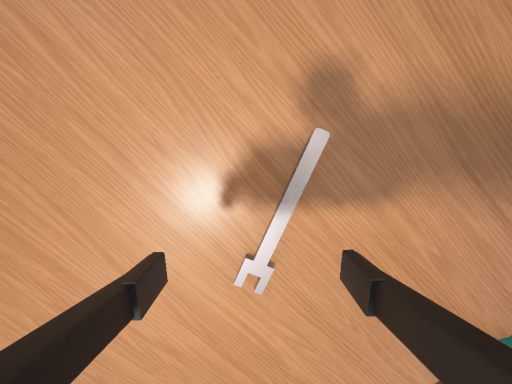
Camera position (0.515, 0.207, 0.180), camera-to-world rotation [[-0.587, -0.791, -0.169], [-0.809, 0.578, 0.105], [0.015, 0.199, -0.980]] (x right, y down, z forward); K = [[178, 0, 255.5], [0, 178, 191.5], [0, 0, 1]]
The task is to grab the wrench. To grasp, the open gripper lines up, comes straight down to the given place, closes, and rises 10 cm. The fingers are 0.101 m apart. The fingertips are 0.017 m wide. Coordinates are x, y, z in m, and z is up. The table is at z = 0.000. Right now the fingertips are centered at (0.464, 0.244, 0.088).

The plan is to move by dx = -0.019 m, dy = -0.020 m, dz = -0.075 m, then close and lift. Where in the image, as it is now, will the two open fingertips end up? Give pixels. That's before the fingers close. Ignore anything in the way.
(230, 223) and (330, 222)

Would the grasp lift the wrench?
No.

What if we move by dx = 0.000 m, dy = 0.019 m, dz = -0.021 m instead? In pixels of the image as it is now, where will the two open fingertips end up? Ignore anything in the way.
(160, 263) and (304, 261)

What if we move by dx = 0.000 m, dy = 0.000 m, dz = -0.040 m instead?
(190, 236) and (316, 234)
